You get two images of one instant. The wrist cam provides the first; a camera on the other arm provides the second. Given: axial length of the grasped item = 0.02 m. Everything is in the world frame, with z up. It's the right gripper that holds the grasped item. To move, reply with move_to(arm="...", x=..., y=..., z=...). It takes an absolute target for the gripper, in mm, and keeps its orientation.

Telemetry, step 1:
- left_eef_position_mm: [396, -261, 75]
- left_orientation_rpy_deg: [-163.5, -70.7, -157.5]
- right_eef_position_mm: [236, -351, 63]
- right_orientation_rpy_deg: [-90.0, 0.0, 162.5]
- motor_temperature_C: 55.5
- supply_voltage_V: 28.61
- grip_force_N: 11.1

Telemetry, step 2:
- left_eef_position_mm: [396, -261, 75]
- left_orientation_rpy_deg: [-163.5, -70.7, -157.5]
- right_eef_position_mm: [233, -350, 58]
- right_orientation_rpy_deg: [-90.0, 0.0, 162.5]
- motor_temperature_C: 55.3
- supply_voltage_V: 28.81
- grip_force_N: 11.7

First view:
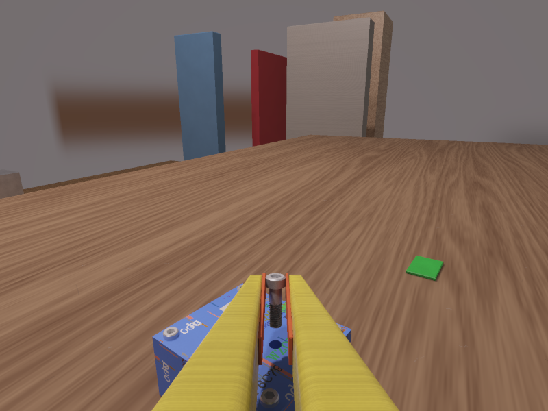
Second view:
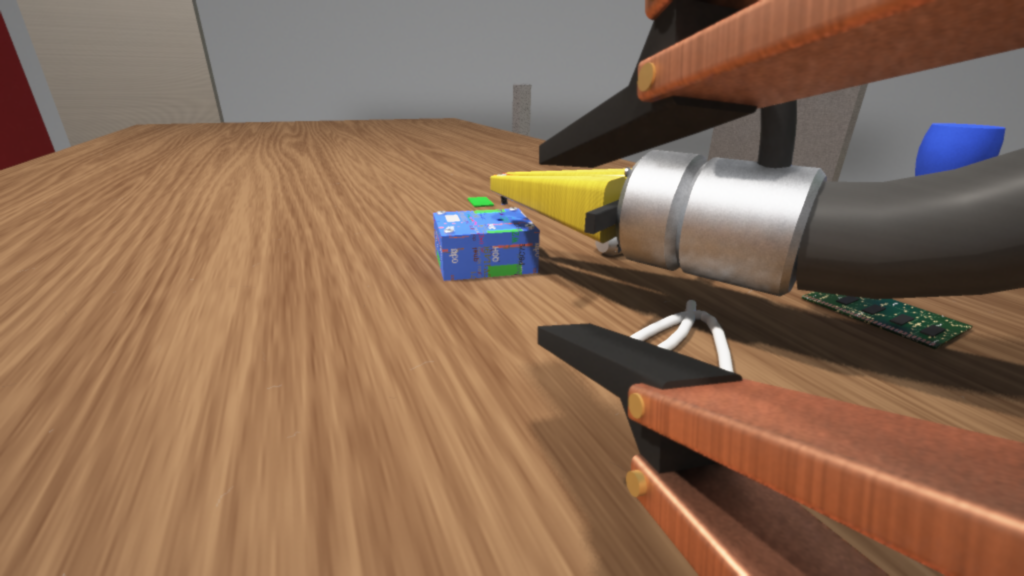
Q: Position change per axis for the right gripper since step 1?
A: [-3, 1, -5]

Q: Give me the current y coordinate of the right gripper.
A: -350
